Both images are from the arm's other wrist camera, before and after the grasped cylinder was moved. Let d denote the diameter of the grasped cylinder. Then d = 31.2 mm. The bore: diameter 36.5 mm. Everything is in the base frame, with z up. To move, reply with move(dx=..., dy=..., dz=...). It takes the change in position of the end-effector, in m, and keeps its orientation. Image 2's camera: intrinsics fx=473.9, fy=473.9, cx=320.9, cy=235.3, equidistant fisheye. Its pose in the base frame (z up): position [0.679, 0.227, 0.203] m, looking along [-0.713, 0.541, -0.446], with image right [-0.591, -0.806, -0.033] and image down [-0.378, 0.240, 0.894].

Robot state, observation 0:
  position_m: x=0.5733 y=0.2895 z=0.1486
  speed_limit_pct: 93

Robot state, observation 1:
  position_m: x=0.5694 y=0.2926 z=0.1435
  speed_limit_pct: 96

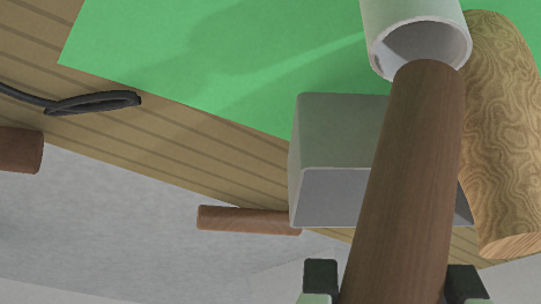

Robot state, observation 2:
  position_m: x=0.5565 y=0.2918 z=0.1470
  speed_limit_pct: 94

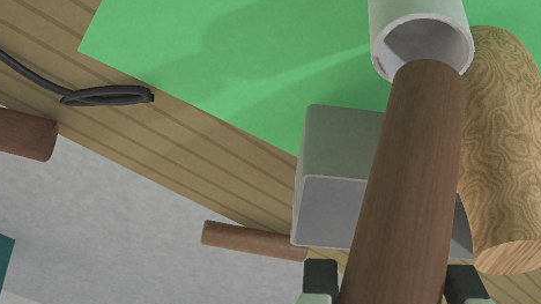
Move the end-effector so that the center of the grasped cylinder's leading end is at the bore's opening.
move(dx=0.0069, dy=-0.0019, dz=-0.0124)

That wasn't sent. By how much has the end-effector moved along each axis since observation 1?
x=-0.0129 y=-0.0008 z=0.0035
